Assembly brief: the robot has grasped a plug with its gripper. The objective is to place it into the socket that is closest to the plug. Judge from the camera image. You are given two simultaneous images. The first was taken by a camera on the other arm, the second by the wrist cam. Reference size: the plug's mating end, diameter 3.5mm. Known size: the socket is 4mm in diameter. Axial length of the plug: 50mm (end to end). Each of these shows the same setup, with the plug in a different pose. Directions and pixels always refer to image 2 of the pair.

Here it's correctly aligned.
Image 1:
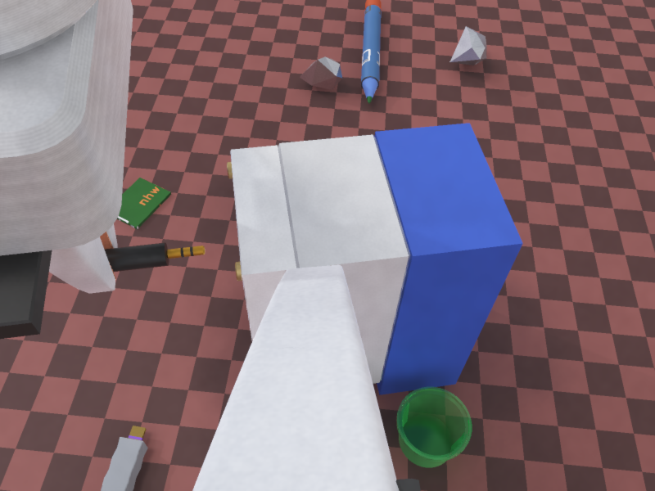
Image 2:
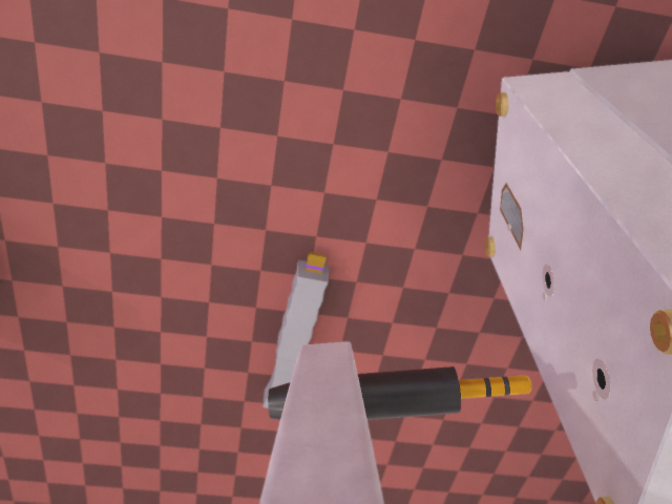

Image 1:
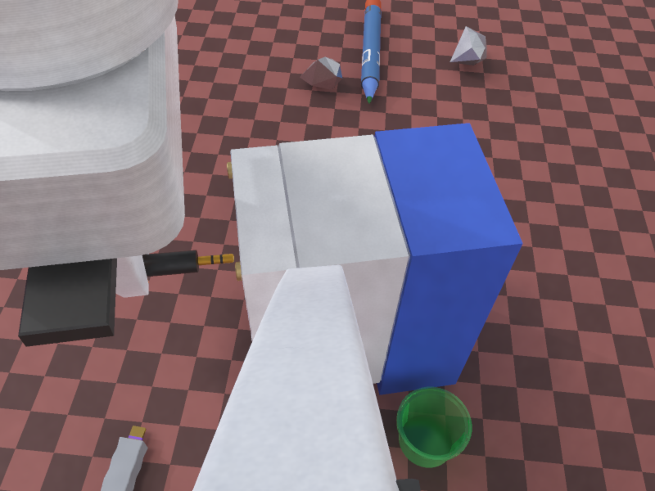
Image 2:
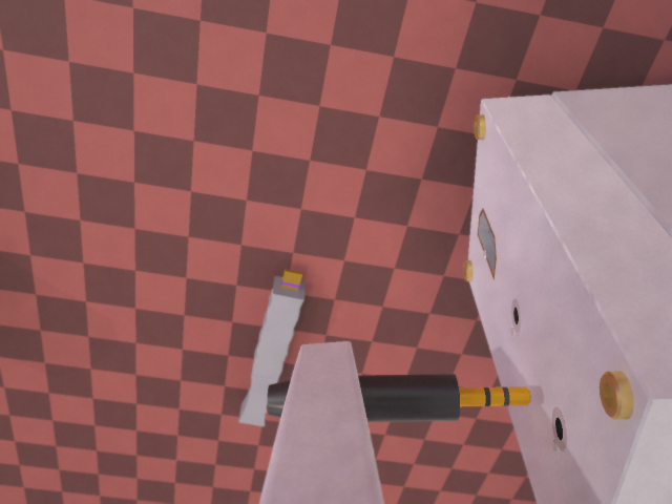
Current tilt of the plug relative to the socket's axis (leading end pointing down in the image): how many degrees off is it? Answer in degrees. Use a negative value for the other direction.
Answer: 1
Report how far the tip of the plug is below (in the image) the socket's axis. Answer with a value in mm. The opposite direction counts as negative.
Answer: -6.0
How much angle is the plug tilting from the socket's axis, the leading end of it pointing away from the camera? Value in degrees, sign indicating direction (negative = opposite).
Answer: 1
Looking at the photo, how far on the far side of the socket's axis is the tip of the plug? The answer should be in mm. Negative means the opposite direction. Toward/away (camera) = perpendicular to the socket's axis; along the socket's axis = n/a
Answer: 4.5
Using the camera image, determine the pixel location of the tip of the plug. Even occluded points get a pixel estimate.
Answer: (529,396)
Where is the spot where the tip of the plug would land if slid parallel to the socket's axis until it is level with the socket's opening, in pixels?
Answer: (547,395)
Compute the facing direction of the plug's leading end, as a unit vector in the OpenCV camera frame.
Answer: [1.00, -0.02, -0.03]

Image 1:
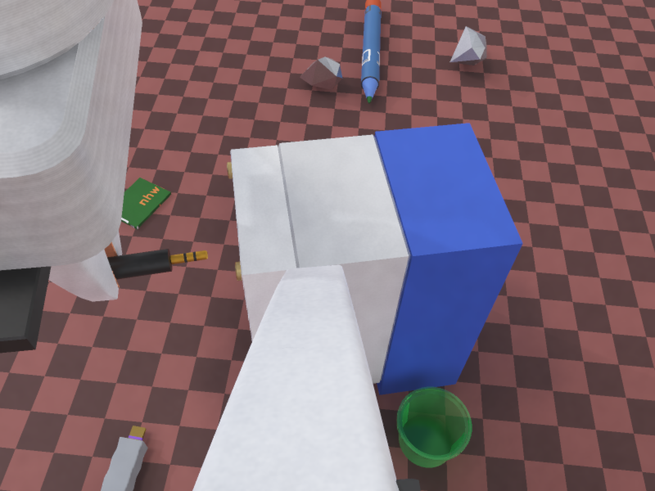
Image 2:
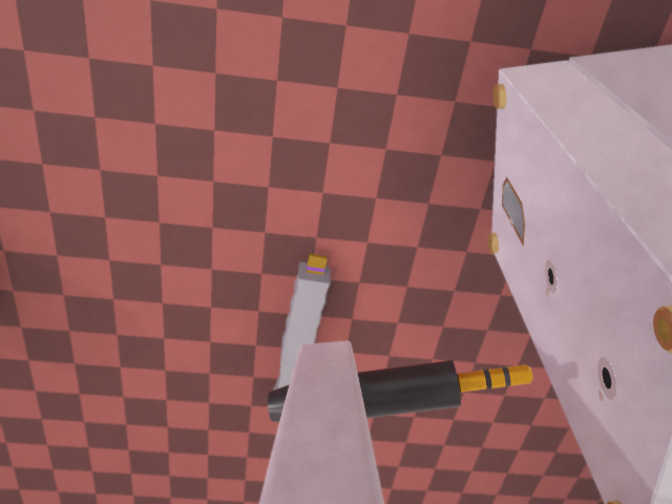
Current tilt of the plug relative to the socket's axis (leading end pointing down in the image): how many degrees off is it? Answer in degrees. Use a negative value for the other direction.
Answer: -2
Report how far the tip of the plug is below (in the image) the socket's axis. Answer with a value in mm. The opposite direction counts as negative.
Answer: -2.1
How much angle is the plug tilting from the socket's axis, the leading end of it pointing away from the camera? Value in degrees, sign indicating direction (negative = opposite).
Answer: -2
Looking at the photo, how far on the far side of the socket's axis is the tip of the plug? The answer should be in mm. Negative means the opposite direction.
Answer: 2.0
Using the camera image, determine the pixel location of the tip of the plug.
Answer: (530,373)
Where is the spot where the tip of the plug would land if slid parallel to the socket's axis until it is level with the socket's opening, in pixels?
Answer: (600,366)
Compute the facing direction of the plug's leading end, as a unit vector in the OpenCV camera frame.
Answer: [0.99, -0.14, -0.07]

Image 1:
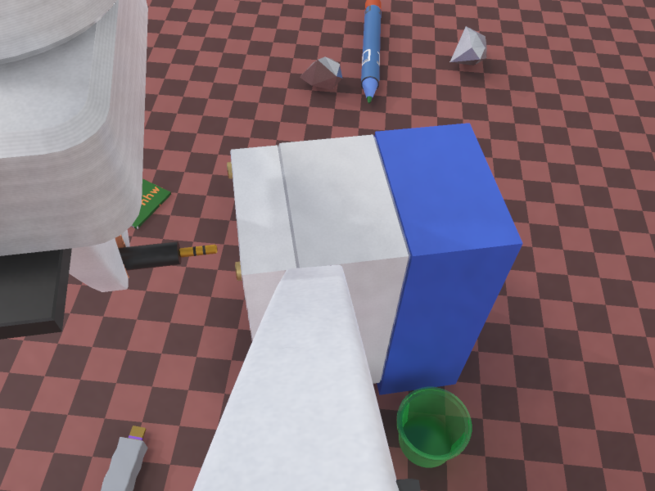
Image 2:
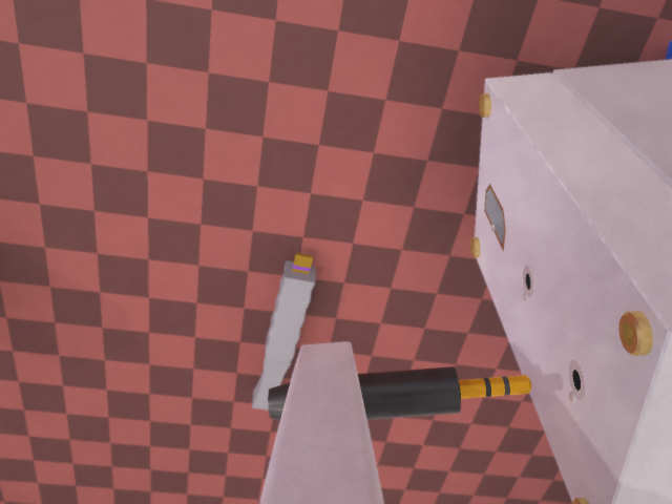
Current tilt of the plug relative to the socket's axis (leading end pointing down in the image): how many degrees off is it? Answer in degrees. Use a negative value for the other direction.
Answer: 0
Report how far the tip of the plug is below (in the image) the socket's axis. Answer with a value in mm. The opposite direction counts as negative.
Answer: 0.1
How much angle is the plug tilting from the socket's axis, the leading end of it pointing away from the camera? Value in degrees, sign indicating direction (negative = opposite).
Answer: 0
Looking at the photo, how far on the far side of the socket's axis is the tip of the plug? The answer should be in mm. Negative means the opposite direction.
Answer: 0.1
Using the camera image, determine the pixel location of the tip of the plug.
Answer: (529,384)
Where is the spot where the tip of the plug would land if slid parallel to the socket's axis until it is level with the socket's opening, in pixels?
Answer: (576,380)
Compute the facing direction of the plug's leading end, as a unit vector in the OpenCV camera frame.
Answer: [1.00, -0.08, -0.03]

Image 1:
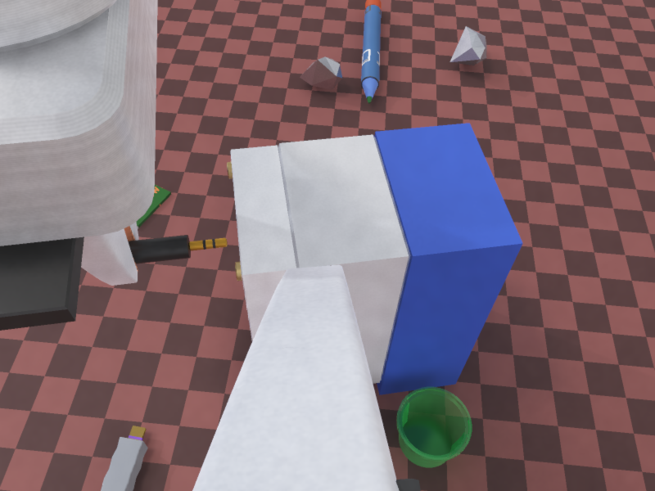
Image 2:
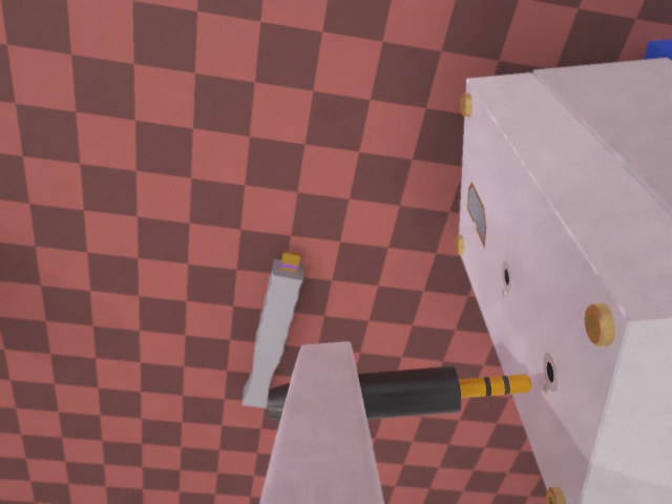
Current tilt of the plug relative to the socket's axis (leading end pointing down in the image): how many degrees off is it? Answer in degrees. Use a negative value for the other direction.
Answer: 0
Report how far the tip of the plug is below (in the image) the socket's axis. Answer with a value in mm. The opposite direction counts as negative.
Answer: 1.7
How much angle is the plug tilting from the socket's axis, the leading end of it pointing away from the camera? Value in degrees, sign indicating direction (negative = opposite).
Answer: 0
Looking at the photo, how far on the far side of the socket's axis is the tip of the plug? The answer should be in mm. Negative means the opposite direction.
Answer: -2.1
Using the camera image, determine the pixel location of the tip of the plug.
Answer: (529,383)
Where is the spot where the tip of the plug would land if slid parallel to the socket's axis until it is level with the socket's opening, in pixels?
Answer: (555,381)
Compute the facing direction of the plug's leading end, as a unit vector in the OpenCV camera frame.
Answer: [1.00, -0.09, -0.02]

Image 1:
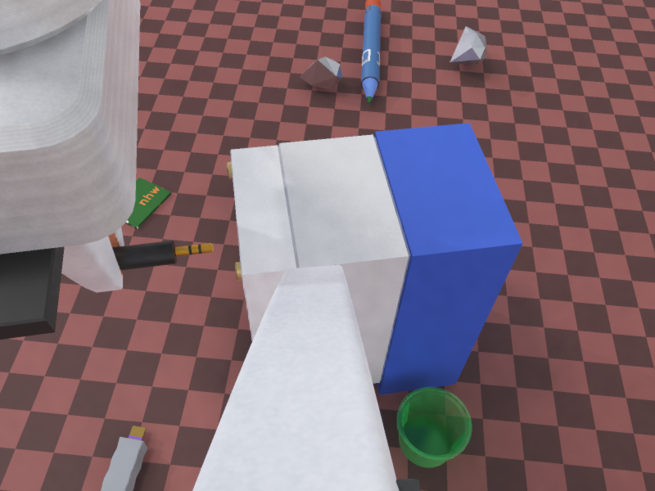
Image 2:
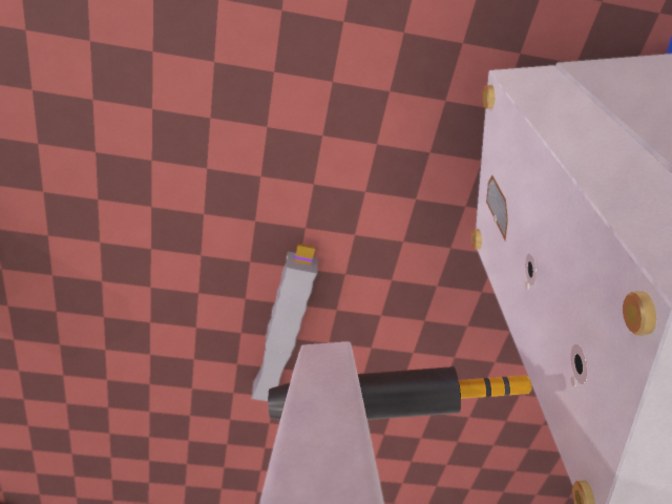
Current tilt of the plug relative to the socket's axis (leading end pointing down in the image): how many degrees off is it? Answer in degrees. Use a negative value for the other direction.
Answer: 0
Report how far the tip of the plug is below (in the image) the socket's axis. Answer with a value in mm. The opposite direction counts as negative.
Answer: 3.1
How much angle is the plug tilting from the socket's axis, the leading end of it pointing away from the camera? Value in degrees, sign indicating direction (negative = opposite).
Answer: -1
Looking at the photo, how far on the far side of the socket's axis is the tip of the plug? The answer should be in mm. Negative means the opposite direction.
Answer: -0.9
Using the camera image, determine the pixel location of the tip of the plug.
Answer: (529,384)
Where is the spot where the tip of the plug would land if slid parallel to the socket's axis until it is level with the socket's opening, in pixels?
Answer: (583,380)
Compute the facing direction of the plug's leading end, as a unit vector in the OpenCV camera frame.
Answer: [1.00, -0.08, -0.03]
